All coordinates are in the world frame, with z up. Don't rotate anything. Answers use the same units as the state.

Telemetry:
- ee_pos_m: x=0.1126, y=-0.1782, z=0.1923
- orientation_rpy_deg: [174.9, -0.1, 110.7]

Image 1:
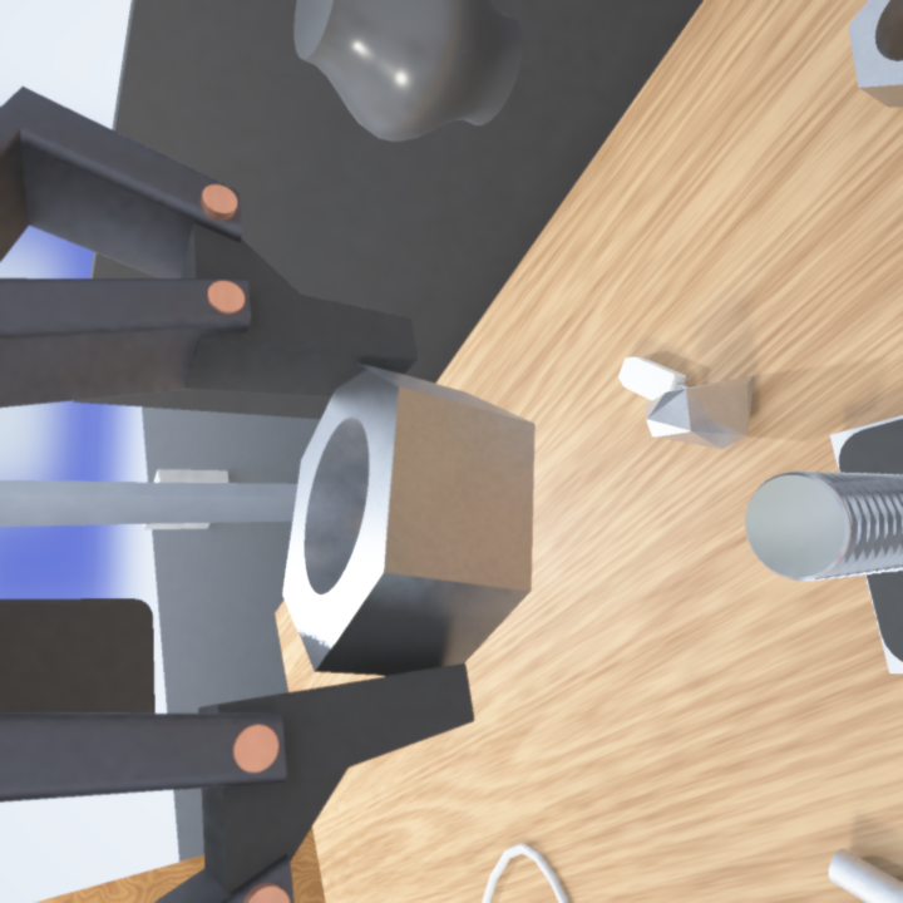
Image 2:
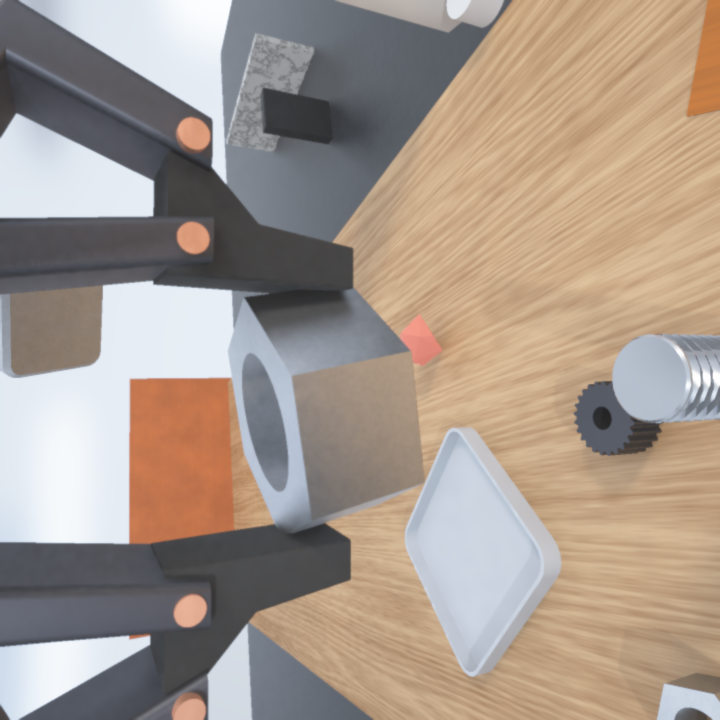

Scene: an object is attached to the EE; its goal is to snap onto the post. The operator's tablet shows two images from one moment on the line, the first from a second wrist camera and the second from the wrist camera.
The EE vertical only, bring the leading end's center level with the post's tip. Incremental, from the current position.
x=0.0000, y=0.0000, z=-0.0825
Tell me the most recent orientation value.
[174.9, -0.1, 110.7]
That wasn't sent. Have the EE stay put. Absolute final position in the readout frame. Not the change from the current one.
x=0.1126, y=-0.1782, z=0.1923
